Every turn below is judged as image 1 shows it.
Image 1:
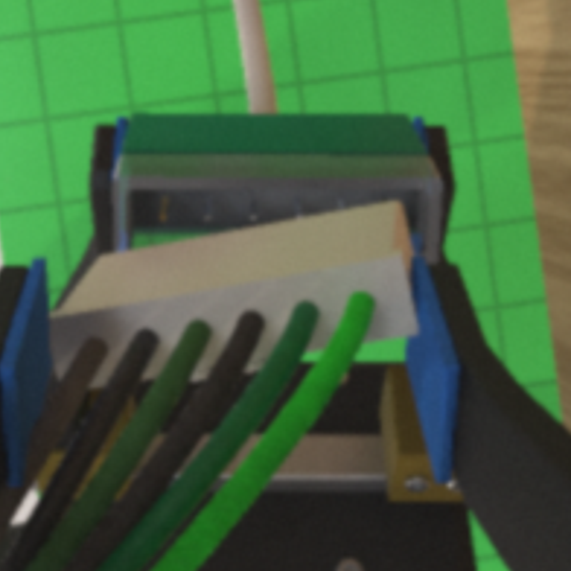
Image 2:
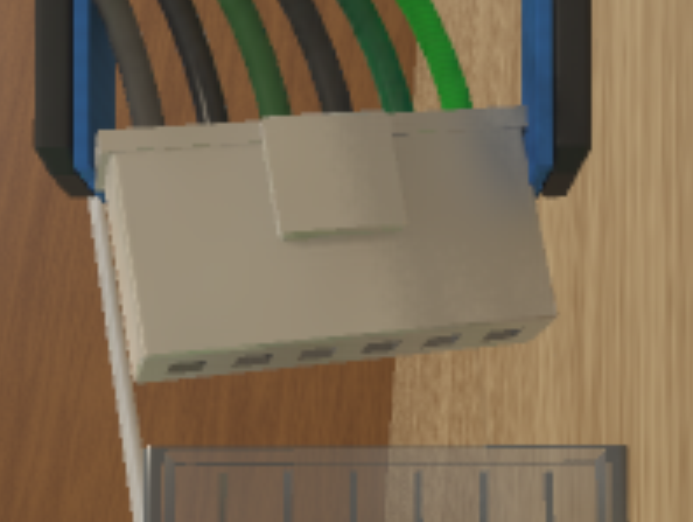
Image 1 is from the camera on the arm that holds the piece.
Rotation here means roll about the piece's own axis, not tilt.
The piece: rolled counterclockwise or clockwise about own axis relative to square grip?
counterclockwise
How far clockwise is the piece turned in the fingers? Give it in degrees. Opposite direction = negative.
-14
